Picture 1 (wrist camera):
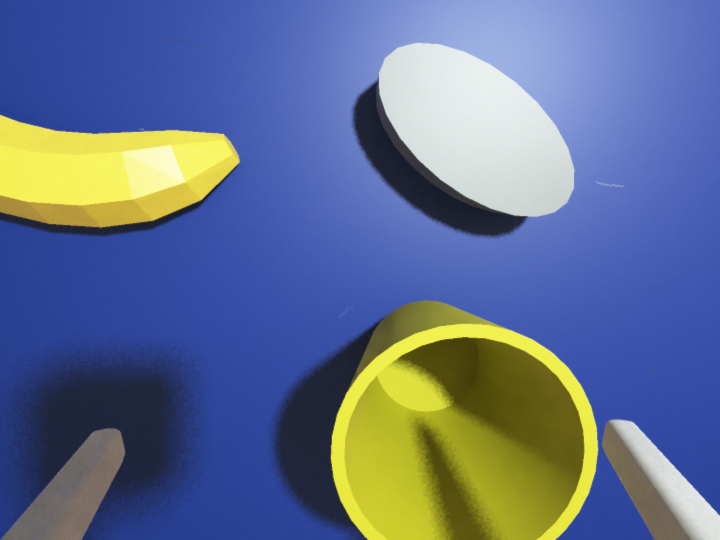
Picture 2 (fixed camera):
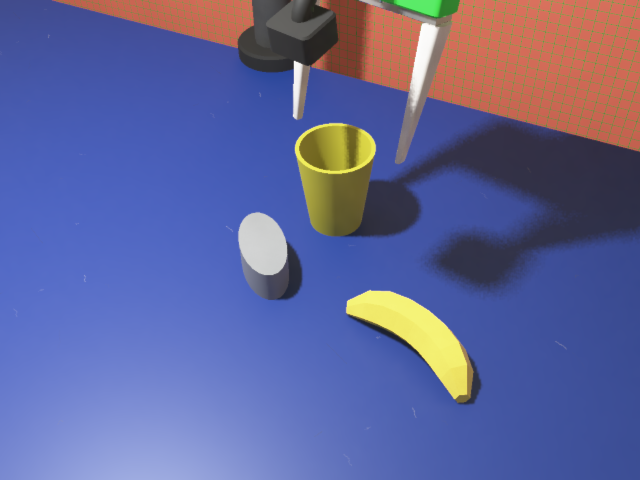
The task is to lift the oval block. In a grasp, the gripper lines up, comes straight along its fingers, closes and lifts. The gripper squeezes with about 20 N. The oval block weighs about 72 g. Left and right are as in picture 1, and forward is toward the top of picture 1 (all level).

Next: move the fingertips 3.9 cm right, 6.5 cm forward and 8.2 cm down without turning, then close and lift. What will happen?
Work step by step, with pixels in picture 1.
Open fingertips: (333, 147) and (625, 142)
Their height above the table: 3.7 cm
Way in: clear.
Between the pads: nothing. They close 0.4 cm short of it.
Answer: The fingers miss it, and close on air.

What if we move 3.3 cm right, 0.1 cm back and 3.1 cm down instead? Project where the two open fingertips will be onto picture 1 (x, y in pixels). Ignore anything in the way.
(303, 390) and (680, 383)
